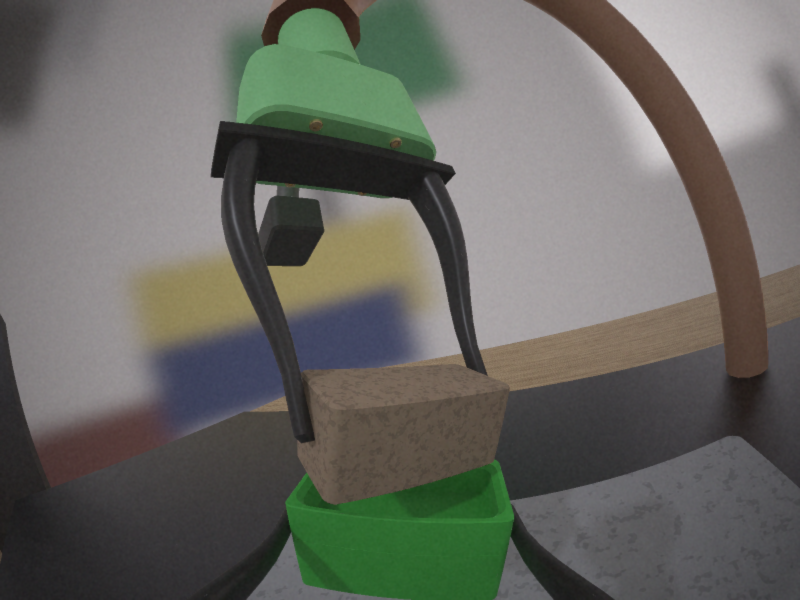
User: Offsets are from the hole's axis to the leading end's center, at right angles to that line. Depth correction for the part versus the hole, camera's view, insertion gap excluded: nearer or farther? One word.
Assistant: farther
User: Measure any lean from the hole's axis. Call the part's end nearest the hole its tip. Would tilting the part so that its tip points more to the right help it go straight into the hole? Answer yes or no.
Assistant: yes
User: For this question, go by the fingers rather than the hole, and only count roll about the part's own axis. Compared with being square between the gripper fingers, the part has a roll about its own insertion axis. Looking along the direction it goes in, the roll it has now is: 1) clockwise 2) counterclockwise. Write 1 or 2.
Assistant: 1
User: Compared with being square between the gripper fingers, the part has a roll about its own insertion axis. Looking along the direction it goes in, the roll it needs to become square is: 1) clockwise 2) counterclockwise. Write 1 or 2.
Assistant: 2
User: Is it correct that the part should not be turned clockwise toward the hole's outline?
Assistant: No
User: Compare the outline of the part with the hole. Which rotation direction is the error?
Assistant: Counterclockwise
